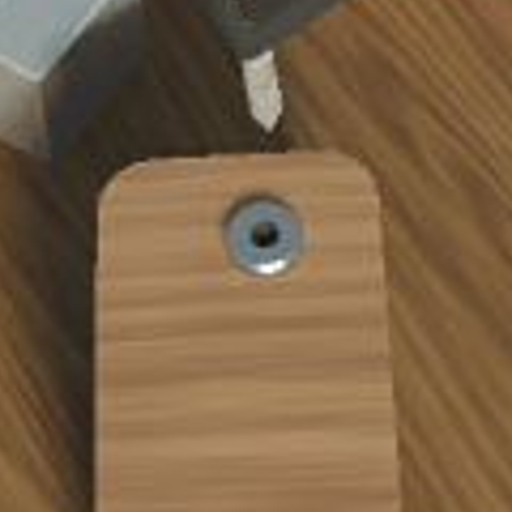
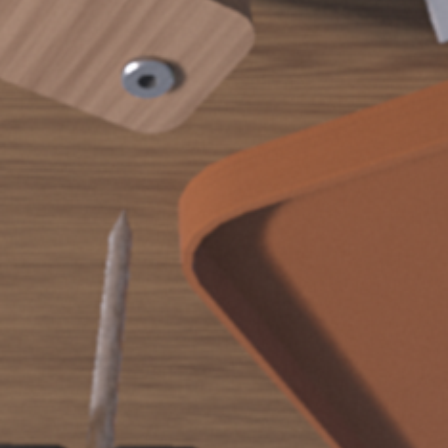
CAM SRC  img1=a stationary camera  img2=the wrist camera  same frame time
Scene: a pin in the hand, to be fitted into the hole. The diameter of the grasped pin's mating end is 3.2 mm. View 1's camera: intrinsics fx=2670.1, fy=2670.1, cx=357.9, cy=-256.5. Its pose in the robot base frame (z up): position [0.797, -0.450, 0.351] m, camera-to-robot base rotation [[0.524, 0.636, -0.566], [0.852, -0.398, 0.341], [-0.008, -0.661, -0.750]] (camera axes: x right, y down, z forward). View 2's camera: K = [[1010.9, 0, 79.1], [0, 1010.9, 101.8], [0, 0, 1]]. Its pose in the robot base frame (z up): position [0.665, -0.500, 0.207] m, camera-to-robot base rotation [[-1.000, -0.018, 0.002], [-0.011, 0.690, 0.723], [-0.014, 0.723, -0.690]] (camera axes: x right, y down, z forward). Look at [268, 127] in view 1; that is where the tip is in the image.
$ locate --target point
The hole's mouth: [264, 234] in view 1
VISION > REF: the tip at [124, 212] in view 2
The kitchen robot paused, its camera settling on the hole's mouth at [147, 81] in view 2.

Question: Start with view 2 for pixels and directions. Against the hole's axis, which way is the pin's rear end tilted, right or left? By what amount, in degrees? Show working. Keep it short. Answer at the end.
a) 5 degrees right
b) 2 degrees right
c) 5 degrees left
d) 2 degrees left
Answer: Tip at [124, 212]
30 mm back along its center line: [106, 381]
If it were straight, that would be at [127, 395]
The difference has a component of 20.5 px left
At about 7.74 px/mm, that's 20.5 / 7.74 = 2.6 mm
Its rear end leans asin(2.6 / 30) = 5° that way, so its tip points right
Answer: c
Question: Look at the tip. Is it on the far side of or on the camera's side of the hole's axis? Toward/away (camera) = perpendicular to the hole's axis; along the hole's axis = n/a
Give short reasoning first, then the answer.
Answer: View 2: tip at [124, 212], hole at [147, 81]
View 1: tip at [268, 127], hole at [264, 234]
Let g be the gap along the axis, d the offset away from view 2's camera, and s the offset to the right in view 2
s ≈ -4.5 mm
In view 2 it looks 19.4 mm out along the axis: 0.71 g + 0.7 d + 0.01 s = 19.4
In view 1 it looks 1.2 mm across the axis (right is positive): 0.86 d - 0.52 s = 1.2
Solving: g = 28.7 mm, d = -1.3 mm
Answer: camera's side
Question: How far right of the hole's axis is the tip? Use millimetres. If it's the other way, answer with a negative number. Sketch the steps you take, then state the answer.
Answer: Tip at [124, 212], hole at [147, 81]
Gap along the axis ≈ 28.7 mm
Pushed straight in, it lands at [121, 77]
Its miss has a component of 26.1 px left
Scale that way ≈ 5.87 px/mm
Offset = 26.1 / 5.87 = 4.4 mm
Answer: -4.4
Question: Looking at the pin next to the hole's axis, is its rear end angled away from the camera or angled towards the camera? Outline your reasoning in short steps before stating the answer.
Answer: Tip at [124, 212]
30 mm back along its center line: [106, 381]
If it were straight, that would be at [127, 395]
The difference has a component of 12.5 px towards the camera
At about 3.77 px/mm, that's 12.5 / 3.77 = 3.3 mm
Its rear end leans asin(3.3 / 30) = 6° that way, so its tip points away from the camera
Answer: towards
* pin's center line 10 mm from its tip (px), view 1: [261, 85]
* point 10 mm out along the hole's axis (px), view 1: [261, 187]
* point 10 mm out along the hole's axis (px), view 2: [149, 124]
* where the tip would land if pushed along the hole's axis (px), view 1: [277, 267]
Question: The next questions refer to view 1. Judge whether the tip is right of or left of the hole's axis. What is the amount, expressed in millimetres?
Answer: 1.3 mm right
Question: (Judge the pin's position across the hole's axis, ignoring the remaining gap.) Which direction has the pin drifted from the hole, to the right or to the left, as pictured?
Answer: It has drifted to the right.
